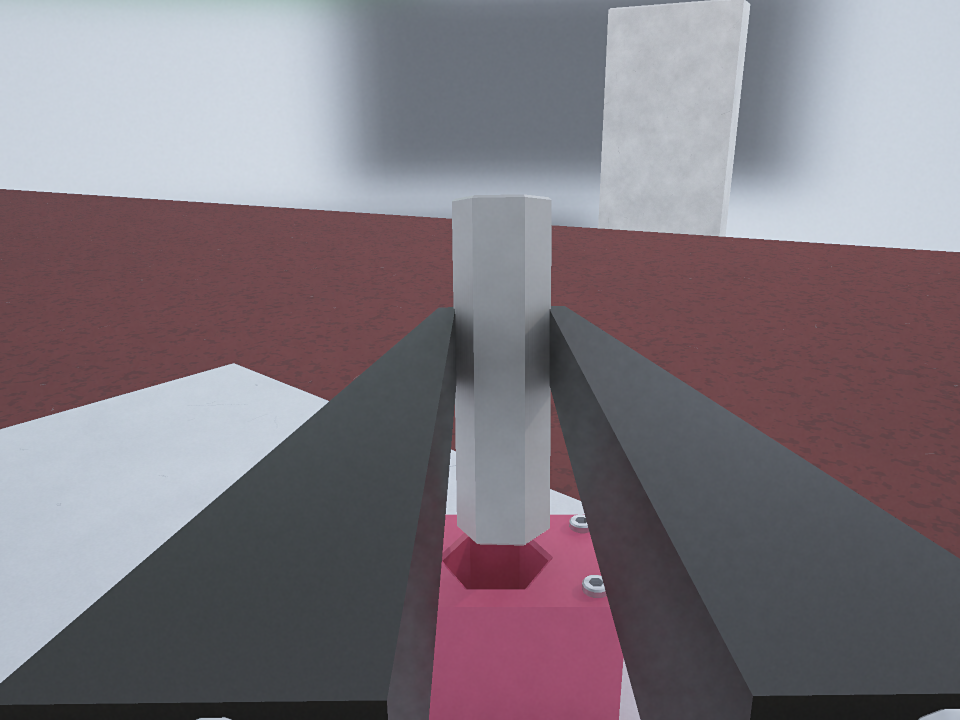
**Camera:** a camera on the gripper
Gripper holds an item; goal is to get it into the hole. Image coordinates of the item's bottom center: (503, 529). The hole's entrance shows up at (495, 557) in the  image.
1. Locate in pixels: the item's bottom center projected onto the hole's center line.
(495, 529)
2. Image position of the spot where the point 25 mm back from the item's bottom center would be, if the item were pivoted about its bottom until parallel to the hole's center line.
(503, 425)
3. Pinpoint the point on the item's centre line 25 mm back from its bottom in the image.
(502, 418)
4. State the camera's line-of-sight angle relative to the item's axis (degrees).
68
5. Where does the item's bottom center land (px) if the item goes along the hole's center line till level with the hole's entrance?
(503, 557)
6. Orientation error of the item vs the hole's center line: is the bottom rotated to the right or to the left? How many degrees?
0 degrees
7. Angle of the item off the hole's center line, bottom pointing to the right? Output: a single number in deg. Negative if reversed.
0
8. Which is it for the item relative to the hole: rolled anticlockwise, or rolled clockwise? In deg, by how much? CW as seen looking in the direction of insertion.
5 degrees clockwise
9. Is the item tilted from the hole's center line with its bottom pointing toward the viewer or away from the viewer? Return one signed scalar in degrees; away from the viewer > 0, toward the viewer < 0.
-10
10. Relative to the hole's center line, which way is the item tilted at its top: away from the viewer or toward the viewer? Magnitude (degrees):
10 degrees away
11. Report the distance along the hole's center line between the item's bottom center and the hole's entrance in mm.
7.3 mm
